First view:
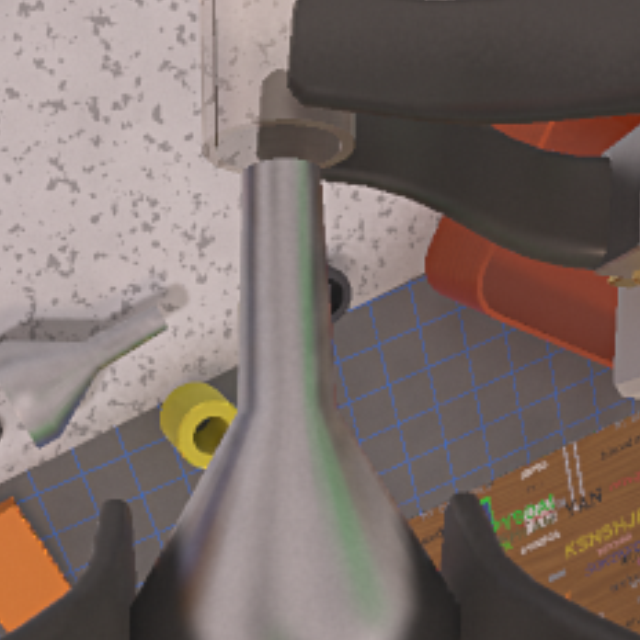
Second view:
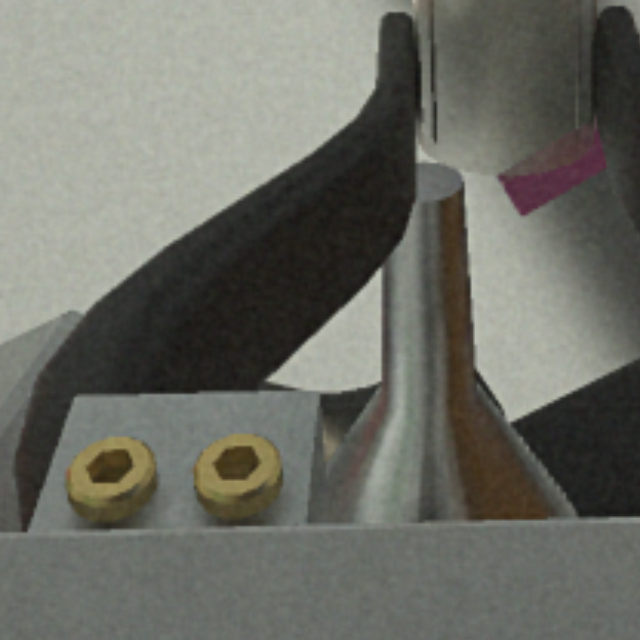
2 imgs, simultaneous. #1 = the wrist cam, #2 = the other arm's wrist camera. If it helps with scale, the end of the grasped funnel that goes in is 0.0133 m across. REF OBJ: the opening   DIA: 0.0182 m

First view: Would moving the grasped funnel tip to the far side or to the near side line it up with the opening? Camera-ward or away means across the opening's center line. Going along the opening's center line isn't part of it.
Far side
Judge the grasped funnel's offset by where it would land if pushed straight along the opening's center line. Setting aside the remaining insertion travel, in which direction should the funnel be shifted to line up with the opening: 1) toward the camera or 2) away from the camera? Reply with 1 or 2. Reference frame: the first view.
2
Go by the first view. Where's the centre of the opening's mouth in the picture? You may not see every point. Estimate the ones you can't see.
[278, 149]
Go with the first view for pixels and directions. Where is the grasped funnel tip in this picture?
[281, 173]
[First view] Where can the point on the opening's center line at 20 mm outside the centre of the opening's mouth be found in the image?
[281, 286]
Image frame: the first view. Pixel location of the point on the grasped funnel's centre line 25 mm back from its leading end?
[286, 357]
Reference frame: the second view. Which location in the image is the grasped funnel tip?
[422, 181]
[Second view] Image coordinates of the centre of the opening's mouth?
[505, 134]
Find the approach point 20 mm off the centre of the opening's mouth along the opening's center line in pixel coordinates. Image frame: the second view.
[506, 272]
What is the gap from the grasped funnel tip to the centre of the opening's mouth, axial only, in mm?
7.3
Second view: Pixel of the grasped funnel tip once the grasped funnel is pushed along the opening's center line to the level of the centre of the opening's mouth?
[420, 130]
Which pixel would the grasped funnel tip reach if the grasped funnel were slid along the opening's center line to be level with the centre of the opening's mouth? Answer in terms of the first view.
[280, 119]
